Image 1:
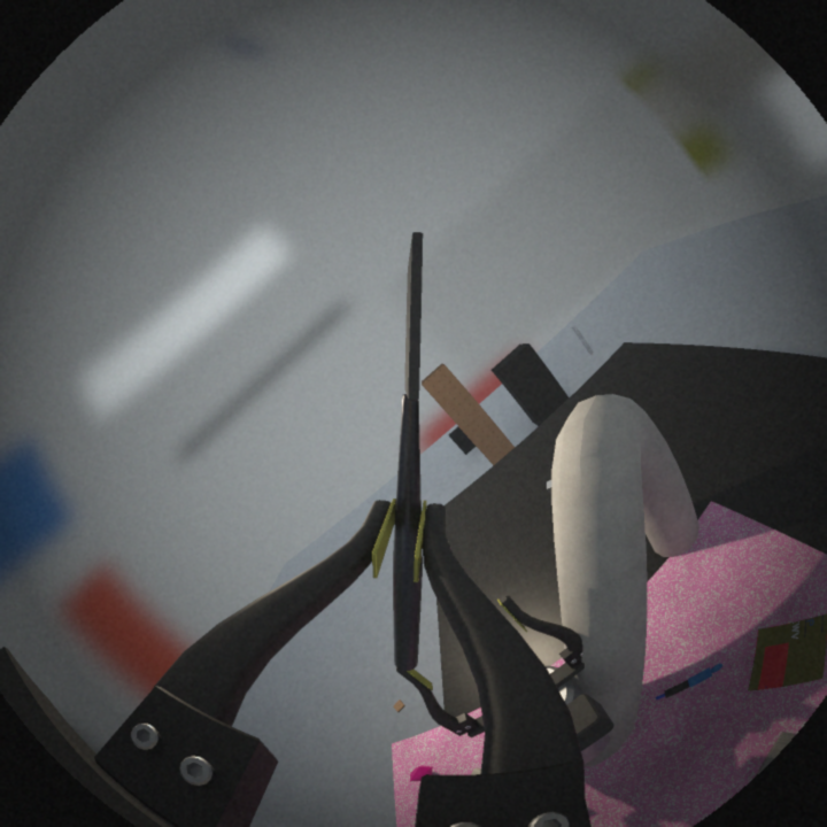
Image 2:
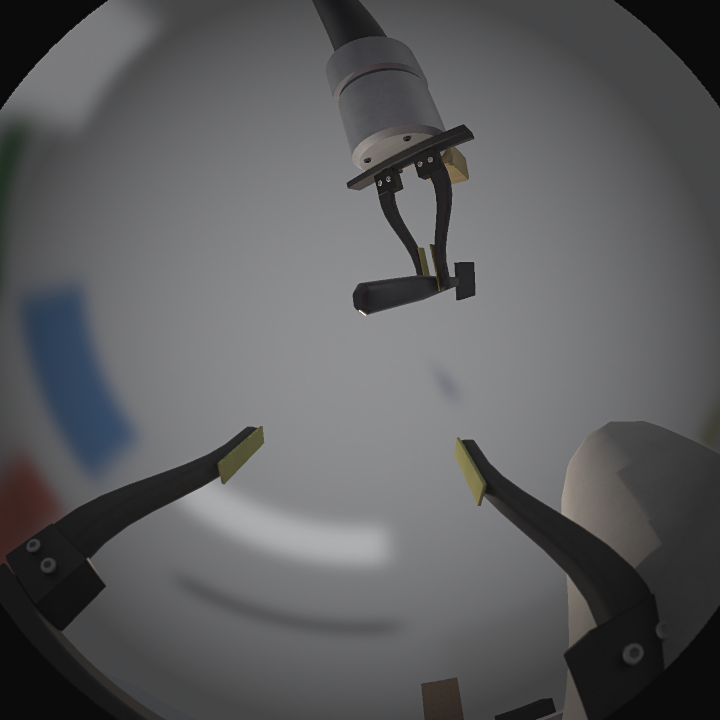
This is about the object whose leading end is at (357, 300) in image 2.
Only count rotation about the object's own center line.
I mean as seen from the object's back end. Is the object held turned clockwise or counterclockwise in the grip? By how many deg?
counterclockwise, 8°
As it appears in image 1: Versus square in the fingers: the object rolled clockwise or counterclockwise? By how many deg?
counterclockwise, 8°
